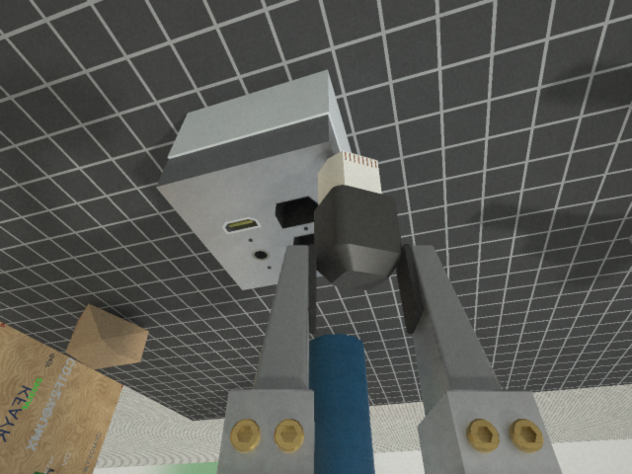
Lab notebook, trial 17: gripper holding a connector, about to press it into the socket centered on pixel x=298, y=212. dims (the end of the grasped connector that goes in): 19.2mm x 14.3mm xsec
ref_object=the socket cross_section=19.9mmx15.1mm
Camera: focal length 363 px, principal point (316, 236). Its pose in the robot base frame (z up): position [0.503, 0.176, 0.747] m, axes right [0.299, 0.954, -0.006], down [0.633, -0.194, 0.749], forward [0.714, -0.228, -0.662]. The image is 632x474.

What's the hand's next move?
Tilt the connector's tail end 13° toward the viewer, pivoting on its leading end. Turn it 40° anticlockwise, as seen from its tail end. Move the connector 20.2 mm to the left and 27.0 mm away from the viewer. Then slide it straight in.
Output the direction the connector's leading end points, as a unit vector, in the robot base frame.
[-0.22, 0.04, -0.98]
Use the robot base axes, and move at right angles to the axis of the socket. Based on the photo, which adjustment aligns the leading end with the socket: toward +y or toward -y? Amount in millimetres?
27.0 mm -y
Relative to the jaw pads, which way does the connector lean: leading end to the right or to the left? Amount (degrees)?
1° left
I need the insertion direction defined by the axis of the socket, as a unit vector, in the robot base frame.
[0.00, 0.00, -1.00]
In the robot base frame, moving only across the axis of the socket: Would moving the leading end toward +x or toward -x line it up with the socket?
+x
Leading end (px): (350, 167)
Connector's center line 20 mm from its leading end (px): (354, 215)
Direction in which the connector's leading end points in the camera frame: [-0.02, -0.88, 0.48]
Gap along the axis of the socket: 5.1 mm
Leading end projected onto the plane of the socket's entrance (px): (349, 159)
